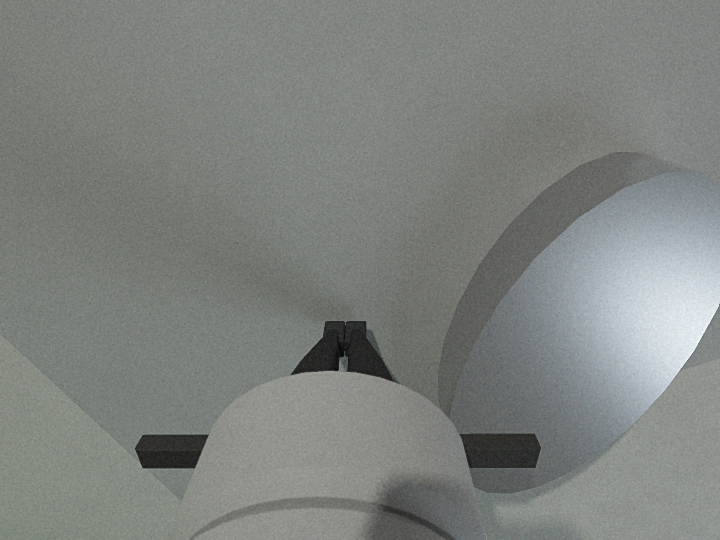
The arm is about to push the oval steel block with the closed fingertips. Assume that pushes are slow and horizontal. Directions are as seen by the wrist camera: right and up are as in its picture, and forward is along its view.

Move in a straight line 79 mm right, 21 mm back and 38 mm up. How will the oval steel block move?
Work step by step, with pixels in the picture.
The push goes from [345, 328] to [542, 240].
In the picture, it goes mostly right.
The center of mass is at [556, 344]. Projected to the push's height, it's at [547, 331].
The push's line passes above the center of mass.
Pushing right, above the center of mass, turns it clockwise.
Answer: It slides, and turns clockwise by about 20° (seen from above).
